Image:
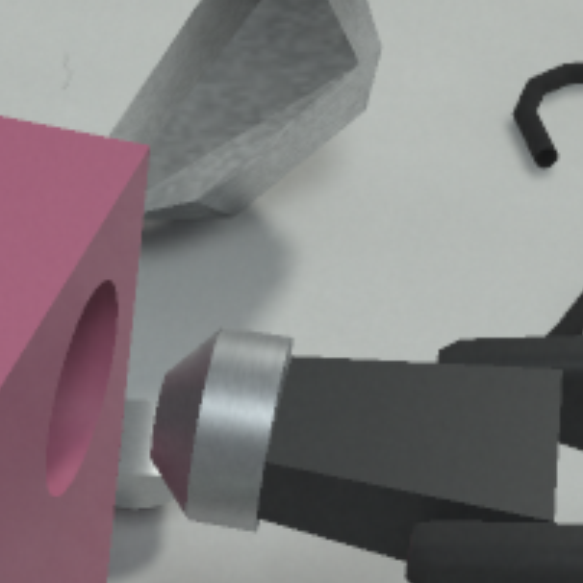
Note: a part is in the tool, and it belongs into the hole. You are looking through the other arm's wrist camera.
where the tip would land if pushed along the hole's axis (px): (98, 401)
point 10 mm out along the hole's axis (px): (204, 419)
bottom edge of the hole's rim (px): (55, 496)
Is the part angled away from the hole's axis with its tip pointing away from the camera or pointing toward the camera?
toward
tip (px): (160, 416)
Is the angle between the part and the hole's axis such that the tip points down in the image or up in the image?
down
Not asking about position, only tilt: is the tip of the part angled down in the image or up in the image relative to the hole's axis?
down
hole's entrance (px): (82, 389)
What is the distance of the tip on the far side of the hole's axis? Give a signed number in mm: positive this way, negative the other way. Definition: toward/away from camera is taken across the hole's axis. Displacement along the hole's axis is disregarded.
7
